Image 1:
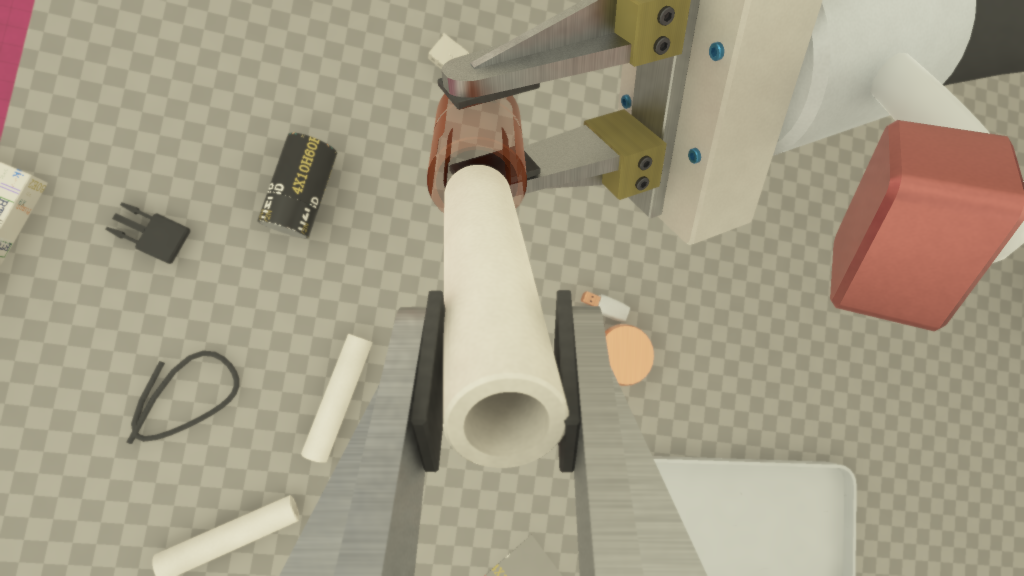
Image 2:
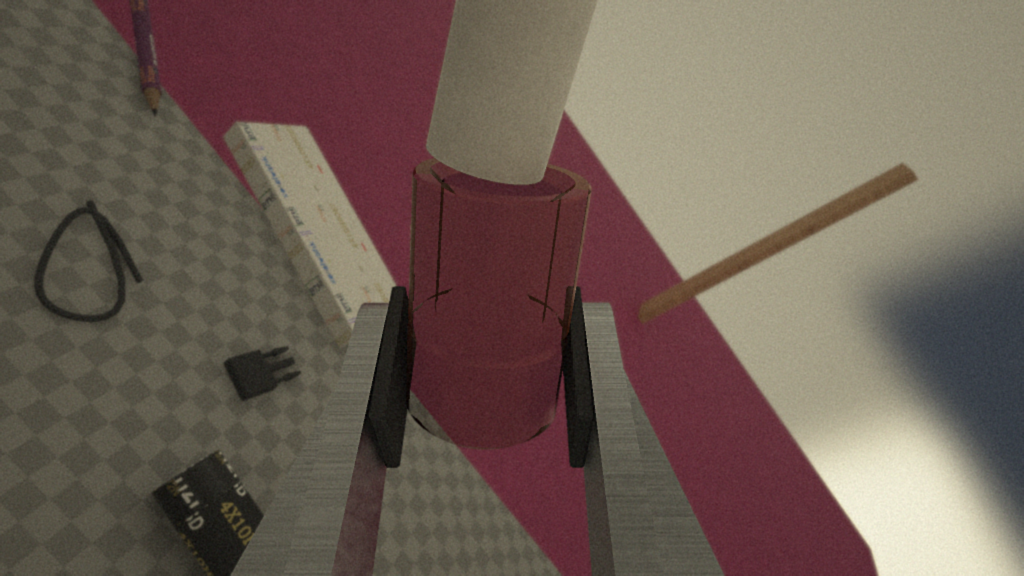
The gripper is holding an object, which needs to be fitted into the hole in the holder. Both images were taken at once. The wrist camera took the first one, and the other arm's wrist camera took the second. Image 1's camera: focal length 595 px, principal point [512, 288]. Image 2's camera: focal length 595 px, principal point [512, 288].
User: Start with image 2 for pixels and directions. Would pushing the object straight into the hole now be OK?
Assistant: Not yet. Swing the object's tail end 10 degrees to the left and 4 degrees away from the viewer, pivoting on its leading end. Move the object 3 mm to the right. Then slide it straight in.
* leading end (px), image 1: [477, 197]
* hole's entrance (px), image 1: [477, 184]
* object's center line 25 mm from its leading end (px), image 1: [483, 239]
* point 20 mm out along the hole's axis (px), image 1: [476, 228]
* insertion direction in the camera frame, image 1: [-0.03, -0.64, 0.77]
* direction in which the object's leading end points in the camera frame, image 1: [-0.10, -0.50, 0.86]
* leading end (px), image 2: [485, 159]
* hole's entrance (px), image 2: [503, 175]
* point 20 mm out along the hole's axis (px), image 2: [517, 21]
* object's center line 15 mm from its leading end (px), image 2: [514, 49]
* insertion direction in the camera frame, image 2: [-0.10, 0.90, 0.42]
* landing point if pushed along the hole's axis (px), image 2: [484, 173]
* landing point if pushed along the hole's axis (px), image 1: [477, 193]
